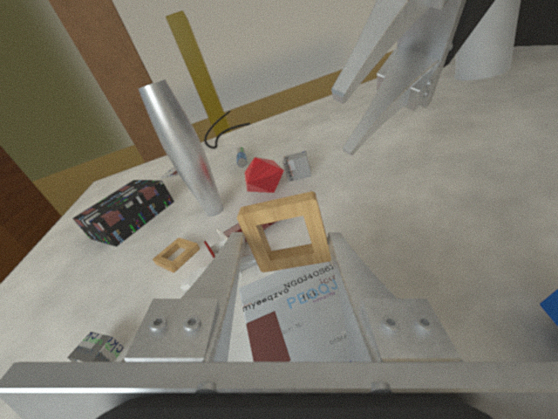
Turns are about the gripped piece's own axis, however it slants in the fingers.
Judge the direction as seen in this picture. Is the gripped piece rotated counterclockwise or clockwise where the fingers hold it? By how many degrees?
counterclockwise, 17°
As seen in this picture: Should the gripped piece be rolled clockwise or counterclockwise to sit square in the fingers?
clockwise
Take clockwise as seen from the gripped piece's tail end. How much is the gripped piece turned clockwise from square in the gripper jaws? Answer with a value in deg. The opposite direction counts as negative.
-17
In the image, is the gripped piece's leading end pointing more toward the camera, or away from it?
away
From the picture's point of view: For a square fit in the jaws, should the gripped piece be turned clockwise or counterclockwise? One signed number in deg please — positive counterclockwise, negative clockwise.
-17
